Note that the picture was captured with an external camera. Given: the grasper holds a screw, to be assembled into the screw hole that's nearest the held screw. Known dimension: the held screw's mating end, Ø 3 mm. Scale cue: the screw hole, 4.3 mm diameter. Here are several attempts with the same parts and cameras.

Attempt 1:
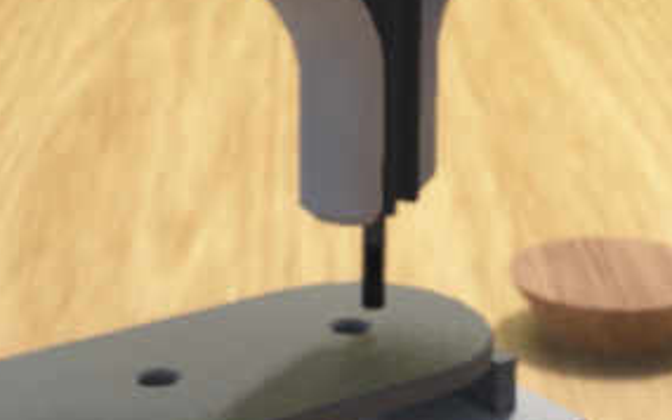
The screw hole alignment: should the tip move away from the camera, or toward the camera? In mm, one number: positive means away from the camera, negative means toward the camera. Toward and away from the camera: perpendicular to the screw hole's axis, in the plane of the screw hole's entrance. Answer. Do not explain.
1
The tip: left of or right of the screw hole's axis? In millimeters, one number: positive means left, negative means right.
-3

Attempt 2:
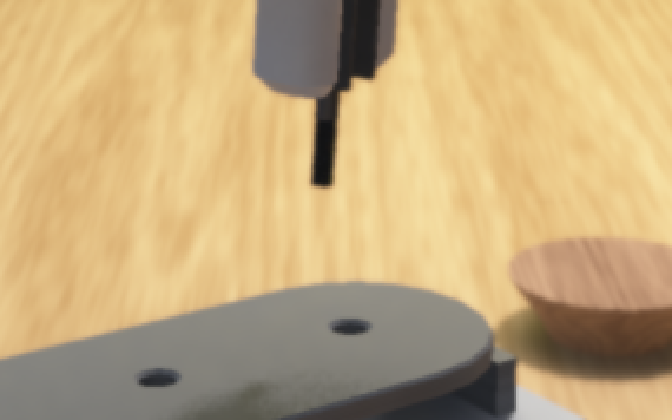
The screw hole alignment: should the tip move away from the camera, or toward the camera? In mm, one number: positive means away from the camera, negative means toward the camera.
1
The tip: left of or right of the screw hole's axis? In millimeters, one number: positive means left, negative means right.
3

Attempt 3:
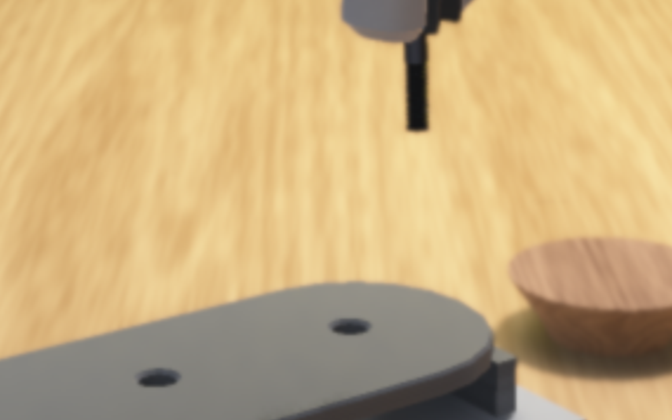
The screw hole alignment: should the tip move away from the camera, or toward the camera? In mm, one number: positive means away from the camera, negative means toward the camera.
0
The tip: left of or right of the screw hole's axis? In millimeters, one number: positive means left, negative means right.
-8

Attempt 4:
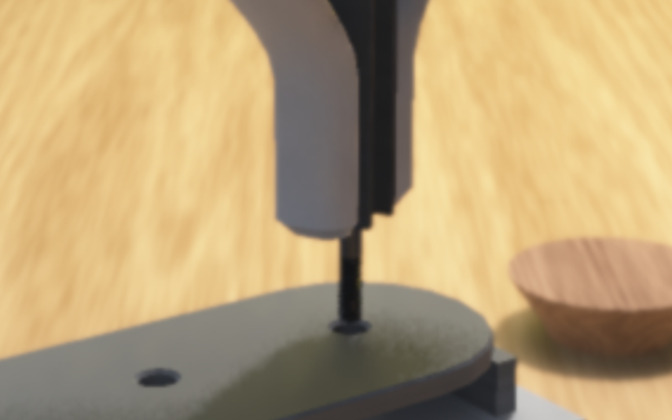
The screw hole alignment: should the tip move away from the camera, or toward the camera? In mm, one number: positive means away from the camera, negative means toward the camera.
0
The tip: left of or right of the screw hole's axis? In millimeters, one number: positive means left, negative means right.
0
